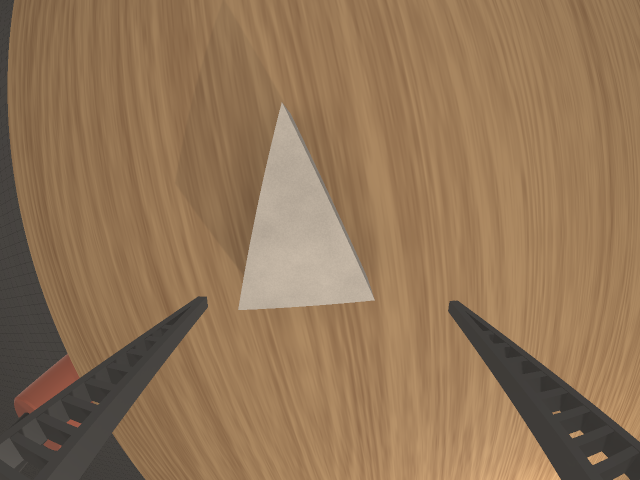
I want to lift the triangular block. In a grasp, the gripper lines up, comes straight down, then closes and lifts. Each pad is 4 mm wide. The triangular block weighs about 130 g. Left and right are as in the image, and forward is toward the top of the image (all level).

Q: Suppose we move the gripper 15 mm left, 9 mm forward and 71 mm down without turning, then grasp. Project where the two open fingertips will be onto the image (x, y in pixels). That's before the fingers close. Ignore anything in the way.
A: [225, 239] and [384, 241]

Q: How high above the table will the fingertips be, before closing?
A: 14 mm

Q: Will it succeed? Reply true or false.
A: true
